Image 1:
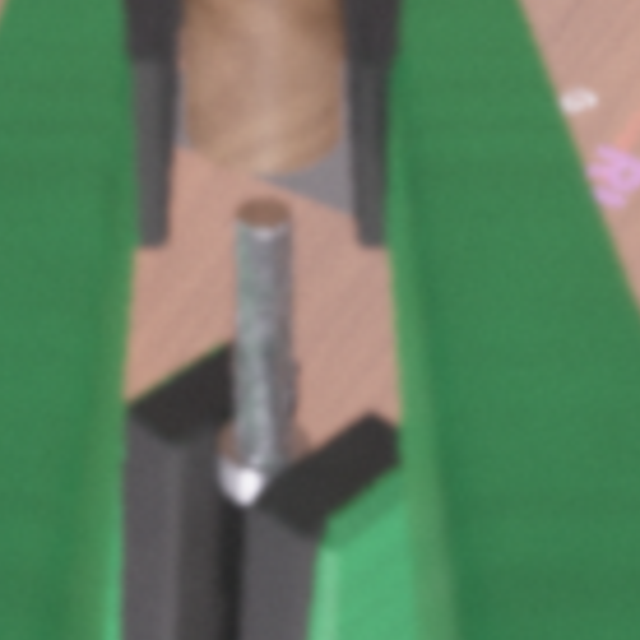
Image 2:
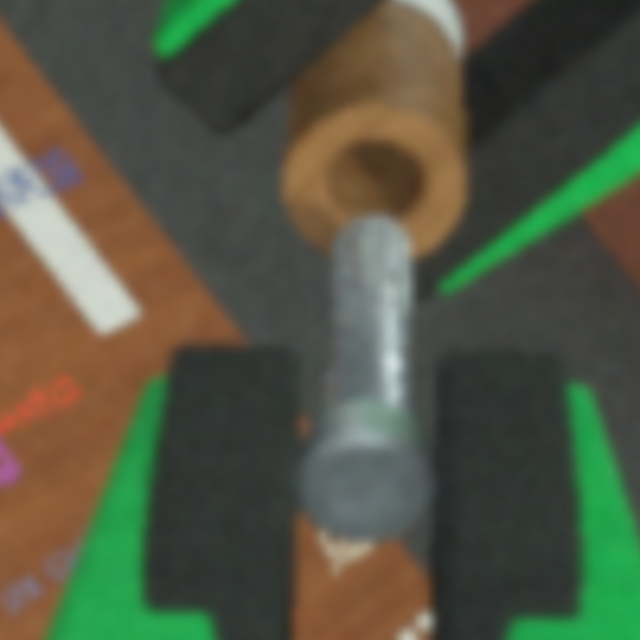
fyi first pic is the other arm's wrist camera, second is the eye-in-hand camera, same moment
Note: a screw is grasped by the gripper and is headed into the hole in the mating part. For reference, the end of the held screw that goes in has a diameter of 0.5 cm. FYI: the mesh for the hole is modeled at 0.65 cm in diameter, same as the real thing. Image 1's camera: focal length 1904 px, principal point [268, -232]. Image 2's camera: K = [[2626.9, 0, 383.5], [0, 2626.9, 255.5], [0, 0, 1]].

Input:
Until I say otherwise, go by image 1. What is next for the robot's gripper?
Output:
It's lined up and straight, so push it straight in.
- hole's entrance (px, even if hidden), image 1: [263, 129]
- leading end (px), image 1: [264, 213]
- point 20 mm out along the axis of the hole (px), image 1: [263, 334]
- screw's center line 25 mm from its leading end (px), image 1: [264, 455]
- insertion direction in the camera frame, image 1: [0.00, -0.92, -0.39]
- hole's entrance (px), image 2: [374, 186]
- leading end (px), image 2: [372, 247]
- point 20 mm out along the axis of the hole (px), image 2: [369, 346]
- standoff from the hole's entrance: 8 mm
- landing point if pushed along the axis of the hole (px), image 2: [373, 187]
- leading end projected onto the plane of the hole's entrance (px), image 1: [263, 129]
